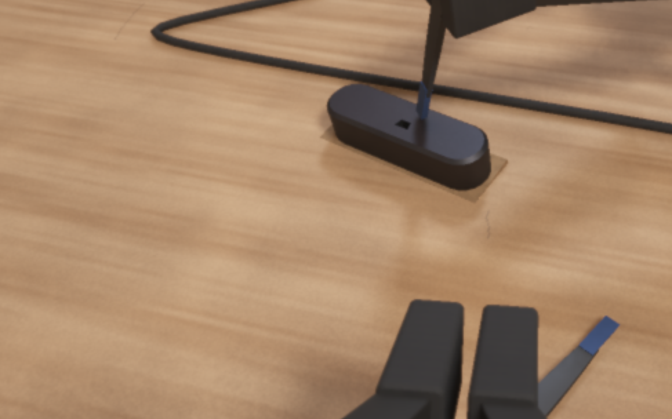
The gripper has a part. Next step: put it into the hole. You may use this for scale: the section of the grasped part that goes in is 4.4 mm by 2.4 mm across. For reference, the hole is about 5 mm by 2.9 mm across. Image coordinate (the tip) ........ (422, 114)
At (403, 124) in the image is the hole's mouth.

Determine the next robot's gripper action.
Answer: Swing the part's tail end 15° to the left, pivoting on its tip. Turn it 33° anticlockwise, as seen from its tail end. Move the part 6.2 mm to the left and 1.4 mm nearer to the camera. Then guide it straight in.

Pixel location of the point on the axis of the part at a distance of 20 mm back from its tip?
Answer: (430, 63)

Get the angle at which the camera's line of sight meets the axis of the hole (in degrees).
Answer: 46

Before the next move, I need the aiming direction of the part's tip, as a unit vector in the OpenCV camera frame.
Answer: [-0.18, 0.67, 0.72]

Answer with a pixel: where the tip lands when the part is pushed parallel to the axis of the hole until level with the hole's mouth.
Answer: (422, 117)

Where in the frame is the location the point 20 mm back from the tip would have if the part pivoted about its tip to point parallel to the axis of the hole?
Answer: (412, 65)

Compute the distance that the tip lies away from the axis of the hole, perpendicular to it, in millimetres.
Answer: 6.3
